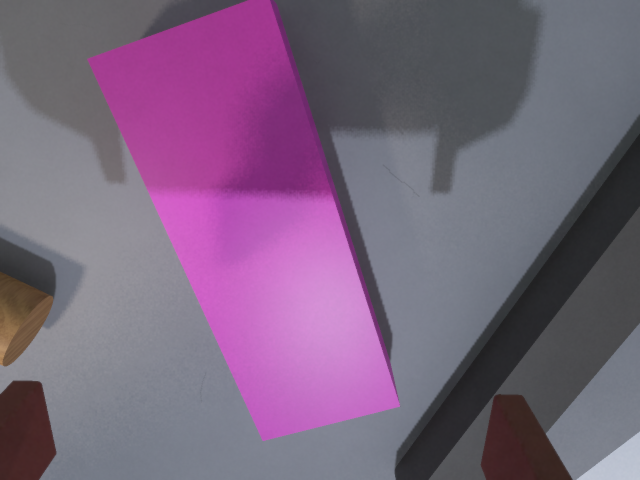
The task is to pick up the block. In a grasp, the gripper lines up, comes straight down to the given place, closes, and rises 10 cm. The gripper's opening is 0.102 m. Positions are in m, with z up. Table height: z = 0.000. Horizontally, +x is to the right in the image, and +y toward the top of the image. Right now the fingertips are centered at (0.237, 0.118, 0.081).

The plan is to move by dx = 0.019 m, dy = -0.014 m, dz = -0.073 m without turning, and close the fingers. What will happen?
It swings in the fingers, since they grip too far from its center of mass.

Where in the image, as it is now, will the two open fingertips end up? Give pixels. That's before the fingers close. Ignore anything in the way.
(207, 314) and (470, 322)

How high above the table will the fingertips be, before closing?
0.009 m

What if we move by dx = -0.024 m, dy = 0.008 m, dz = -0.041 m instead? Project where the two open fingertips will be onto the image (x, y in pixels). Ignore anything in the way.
(37, 303) and (369, 313)

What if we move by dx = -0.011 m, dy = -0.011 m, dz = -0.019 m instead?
(53, 401) and (418, 412)
